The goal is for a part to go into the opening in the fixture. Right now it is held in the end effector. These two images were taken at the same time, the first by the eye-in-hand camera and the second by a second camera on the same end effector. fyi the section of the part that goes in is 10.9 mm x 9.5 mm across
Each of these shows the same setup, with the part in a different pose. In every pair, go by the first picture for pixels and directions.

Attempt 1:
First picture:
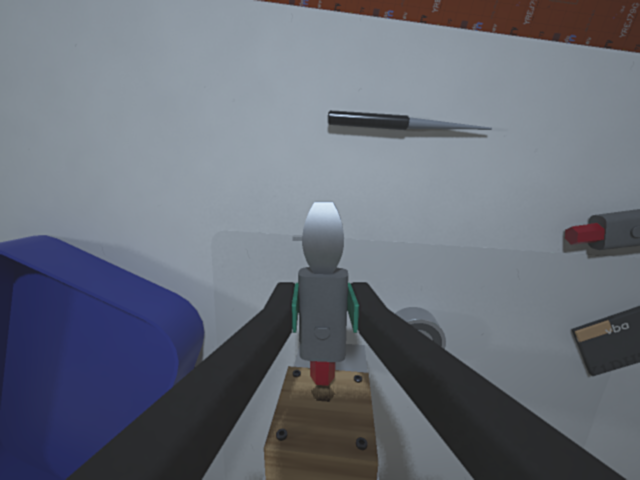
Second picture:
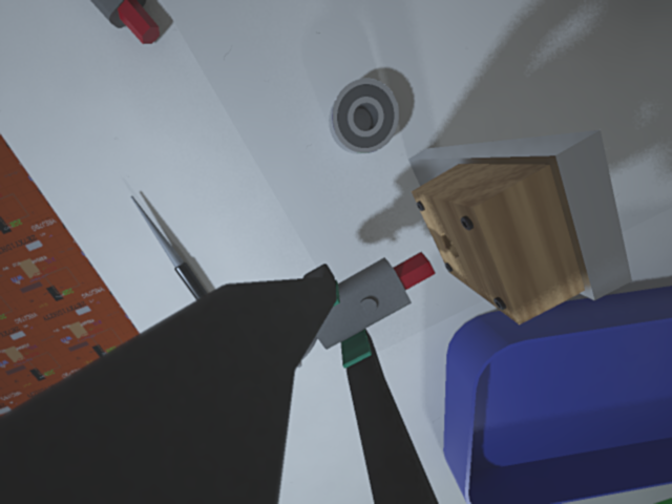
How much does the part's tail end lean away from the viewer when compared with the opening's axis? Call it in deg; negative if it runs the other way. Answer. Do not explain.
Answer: 0
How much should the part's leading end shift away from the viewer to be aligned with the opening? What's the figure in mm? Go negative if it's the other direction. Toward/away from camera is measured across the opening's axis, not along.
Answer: +3
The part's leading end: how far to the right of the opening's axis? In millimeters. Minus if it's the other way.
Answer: 0
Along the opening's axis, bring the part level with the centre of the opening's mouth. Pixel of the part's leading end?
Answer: (322, 397)
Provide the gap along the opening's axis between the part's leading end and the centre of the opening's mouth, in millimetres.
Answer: 11 mm

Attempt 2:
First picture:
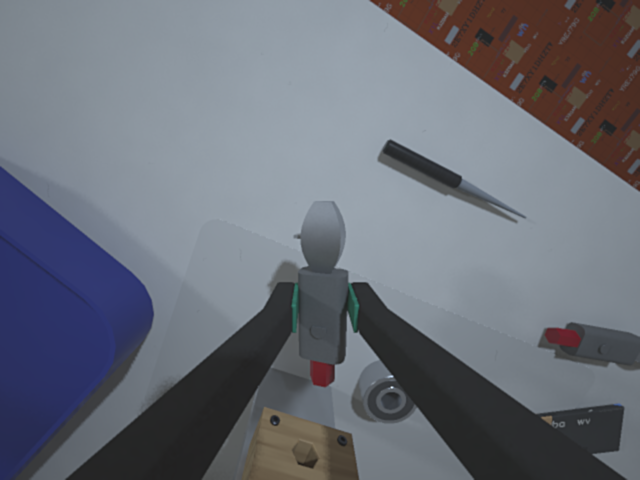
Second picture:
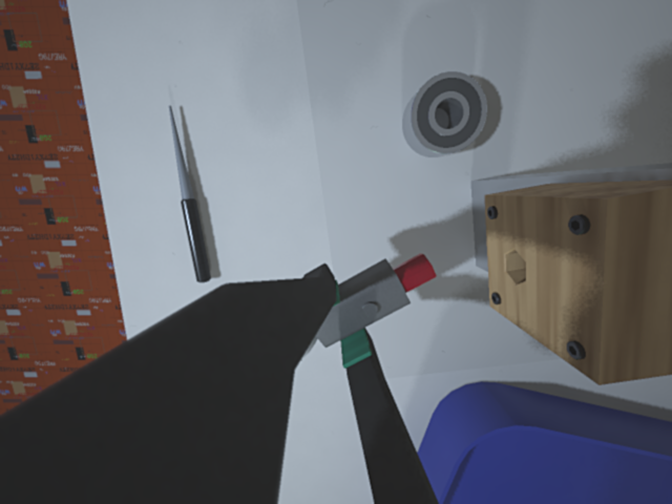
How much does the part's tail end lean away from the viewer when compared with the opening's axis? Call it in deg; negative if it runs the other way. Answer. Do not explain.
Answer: -7
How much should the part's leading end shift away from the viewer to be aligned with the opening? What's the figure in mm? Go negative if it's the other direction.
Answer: -16
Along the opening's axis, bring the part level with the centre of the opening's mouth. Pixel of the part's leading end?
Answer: (306, 415)
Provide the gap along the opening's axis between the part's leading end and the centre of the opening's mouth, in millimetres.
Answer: 20 mm
